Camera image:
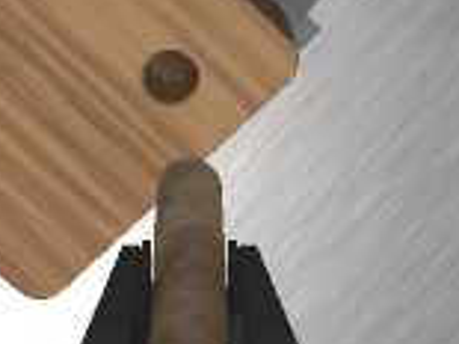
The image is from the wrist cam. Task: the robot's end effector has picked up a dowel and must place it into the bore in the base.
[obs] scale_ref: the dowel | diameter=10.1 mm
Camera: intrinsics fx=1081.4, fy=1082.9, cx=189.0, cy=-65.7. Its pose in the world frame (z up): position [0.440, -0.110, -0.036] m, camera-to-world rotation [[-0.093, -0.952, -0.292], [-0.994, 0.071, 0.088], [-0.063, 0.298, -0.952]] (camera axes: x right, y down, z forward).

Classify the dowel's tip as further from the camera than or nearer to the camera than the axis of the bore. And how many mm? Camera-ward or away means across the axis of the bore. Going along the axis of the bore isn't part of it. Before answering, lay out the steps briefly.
Tip at (189, 186), bore at (170, 77)
Gap along the axis ≈ 37.1 mm
Pushed straight in, it lands at (189, 95)
Its miss has a component of 17.8 px further from the camera
Scale that way ≈ 4.97 px/mm
Offset = 17.8 / 4.97 = 3.6 mm
Answer: 3.6 mm further
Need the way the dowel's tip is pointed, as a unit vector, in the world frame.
[0.01, 0.06, -1.00]
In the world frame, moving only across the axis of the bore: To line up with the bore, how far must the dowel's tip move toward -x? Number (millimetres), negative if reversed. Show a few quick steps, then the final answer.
Move to the right ≈ -3.5 mm, along [-0.12, -0.99, -0.06]
Move further from the camera ≈ -3.6 mm, along [-0.99, 0.11, 0.06]
x: -3.5 × -0.12 + -3.6 × -0.99 = 4.0 mm
Answer: -4.0
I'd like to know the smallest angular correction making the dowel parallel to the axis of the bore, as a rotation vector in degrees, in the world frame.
[0, 4, 0]
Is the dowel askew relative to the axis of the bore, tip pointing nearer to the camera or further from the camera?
nearer
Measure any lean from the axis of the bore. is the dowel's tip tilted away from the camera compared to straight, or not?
no
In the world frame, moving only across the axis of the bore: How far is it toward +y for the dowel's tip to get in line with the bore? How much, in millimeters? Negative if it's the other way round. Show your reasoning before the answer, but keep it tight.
Move to the right ≈ -3.5 mm, along [-0.12, -0.99, -0.06]
Move further from the camera ≈ -3.6 mm, along [-0.99, 0.11, 0.06]
y: -3.5 × -0.99 + -3.6 × 0.11 = 3.1 mm
Answer: +3.1
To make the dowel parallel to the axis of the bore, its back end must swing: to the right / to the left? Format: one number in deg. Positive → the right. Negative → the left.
0
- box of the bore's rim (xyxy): [143, 51, 198, 103]
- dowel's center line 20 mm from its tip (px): (189, 262)
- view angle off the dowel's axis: 31°
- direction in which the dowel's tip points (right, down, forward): [0.00, -0.30, 0.95]
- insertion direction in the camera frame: [0.00, -0.24, 0.97]
